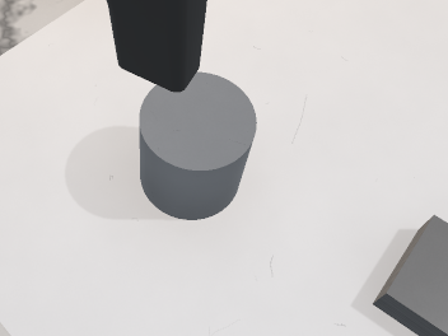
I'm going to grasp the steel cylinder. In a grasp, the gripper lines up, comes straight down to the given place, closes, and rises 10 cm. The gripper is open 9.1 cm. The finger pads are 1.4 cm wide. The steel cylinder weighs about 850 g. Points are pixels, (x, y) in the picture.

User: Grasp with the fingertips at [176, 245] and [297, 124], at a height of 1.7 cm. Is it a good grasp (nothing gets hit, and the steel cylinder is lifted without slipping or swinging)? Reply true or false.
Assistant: false
